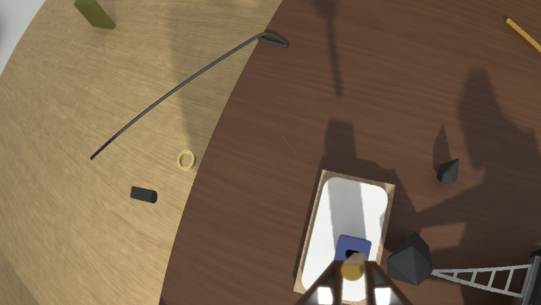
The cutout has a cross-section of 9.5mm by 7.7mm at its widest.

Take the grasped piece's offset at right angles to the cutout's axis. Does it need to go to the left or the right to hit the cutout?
left
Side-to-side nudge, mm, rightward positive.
-4 mm
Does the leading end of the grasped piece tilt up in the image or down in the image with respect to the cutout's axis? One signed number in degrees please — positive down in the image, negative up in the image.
+1.2
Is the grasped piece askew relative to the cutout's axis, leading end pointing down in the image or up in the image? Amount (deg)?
down, 1.2°
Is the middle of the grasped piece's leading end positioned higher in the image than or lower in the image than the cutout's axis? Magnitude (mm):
0 mm
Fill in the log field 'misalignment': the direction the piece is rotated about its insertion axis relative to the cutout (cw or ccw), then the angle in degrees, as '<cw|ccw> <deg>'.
ccw 11.2
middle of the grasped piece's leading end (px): (359, 256)
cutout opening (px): (352, 254)
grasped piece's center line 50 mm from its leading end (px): (355, 264)
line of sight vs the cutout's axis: 4.8°
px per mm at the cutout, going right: 1.5
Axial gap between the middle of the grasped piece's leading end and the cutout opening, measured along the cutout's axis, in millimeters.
Hard to tell when looking along the axis: about 18 to 39 mm. A look from the side would help.
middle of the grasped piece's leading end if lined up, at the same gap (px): (352, 257)
